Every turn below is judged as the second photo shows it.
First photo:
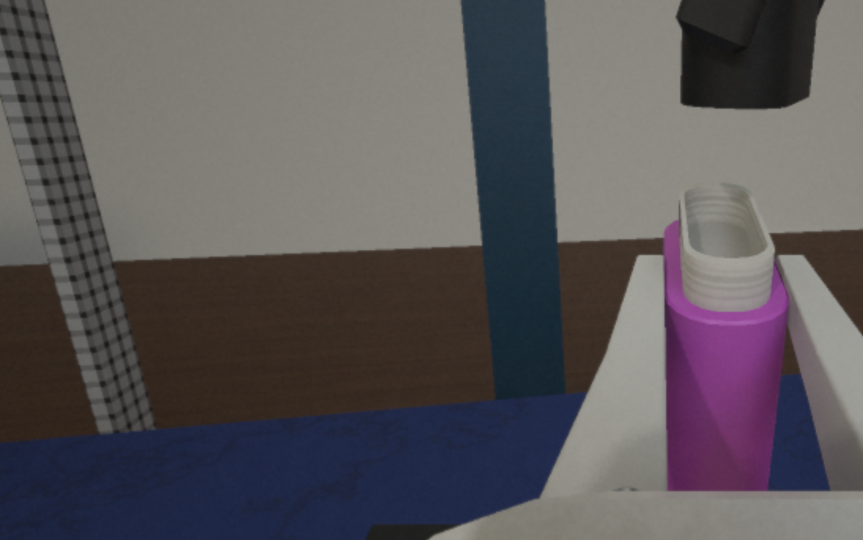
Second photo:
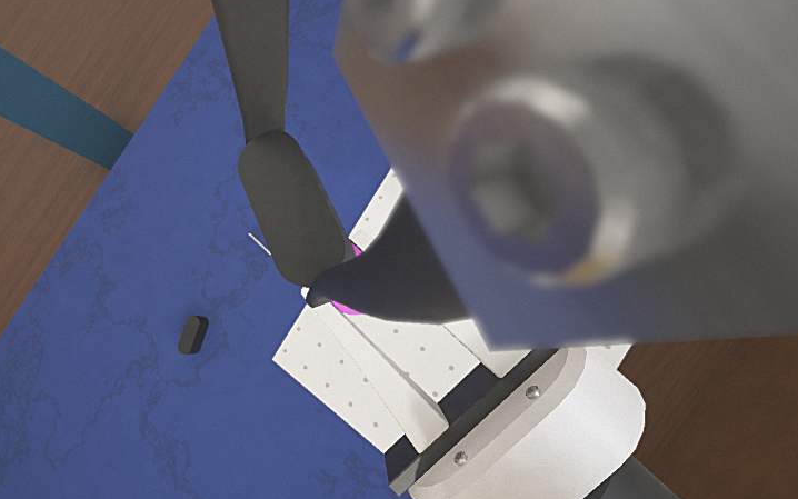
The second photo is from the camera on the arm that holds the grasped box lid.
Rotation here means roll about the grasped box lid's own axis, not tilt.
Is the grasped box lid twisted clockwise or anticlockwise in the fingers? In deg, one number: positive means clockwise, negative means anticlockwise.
-2
